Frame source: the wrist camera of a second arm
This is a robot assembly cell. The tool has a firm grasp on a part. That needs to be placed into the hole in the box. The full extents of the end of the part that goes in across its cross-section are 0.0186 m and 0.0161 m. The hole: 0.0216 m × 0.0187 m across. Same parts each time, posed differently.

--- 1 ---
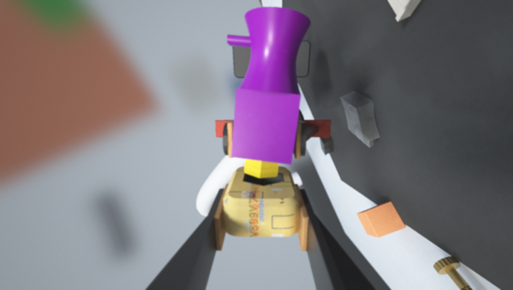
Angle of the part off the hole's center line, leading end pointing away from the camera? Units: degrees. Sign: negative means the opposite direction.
0
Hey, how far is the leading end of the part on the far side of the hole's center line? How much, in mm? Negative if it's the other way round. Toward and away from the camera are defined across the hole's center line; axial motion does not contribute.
-2
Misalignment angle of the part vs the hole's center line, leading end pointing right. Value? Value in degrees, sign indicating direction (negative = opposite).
-6
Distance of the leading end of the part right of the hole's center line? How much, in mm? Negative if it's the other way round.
-1
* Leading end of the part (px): (261, 171)
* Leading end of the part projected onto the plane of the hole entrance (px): (261, 178)
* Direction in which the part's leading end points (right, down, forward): [-0.10, 0.97, 0.24]
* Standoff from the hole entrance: 4 mm

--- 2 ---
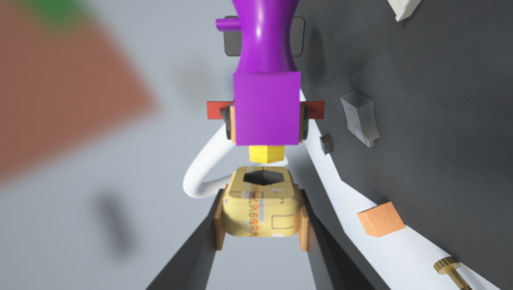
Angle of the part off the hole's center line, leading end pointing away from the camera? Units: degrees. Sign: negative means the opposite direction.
1
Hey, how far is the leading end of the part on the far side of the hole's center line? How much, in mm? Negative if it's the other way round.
-3
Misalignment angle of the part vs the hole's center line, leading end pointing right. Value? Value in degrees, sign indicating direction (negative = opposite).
0
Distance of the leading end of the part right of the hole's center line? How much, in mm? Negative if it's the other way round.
2
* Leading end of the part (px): (266, 158)
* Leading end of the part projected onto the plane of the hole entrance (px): (266, 179)
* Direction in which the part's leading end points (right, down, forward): [0.02, 0.97, 0.25]
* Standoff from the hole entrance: 11 mm

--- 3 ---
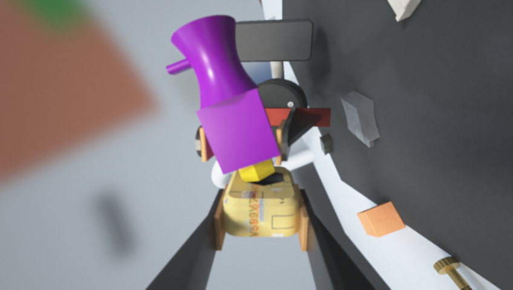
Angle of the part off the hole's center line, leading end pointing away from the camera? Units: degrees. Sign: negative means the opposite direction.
1
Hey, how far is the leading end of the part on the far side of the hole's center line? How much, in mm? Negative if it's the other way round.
-3
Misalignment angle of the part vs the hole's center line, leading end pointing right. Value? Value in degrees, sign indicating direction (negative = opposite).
20
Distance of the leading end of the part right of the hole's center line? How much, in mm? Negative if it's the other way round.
-2
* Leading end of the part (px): (259, 173)
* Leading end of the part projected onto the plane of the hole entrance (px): (259, 179)
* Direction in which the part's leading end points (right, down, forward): [0.34, 0.91, 0.24]
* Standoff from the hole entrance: 3 mm

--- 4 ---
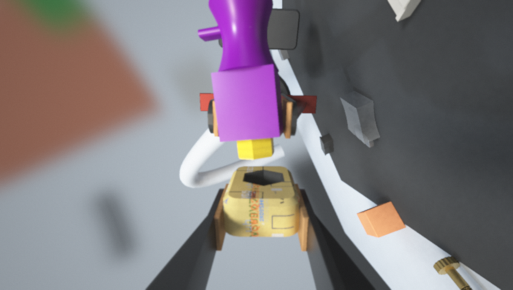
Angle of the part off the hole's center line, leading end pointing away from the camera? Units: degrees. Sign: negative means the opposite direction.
-6
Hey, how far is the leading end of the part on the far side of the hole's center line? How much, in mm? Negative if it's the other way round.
-2
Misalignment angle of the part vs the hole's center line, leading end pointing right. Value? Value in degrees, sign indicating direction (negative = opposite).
5
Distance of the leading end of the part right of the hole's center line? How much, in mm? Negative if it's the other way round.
-3
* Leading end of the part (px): (257, 156)
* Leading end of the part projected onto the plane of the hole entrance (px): (257, 178)
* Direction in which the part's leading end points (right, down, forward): [0.10, 0.99, 0.14]
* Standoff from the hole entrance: 12 mm

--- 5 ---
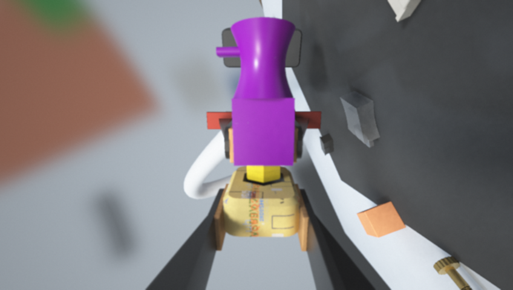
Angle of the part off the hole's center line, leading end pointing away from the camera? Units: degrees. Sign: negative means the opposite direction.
0
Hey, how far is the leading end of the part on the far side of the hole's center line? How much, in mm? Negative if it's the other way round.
0
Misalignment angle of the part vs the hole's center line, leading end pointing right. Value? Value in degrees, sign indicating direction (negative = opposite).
0
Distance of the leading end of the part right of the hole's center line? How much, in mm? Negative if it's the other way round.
0
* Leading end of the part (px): (263, 175)
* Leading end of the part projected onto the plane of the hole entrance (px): (263, 177)
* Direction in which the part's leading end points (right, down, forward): [0.01, 0.97, 0.23]
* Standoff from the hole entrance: 1 mm
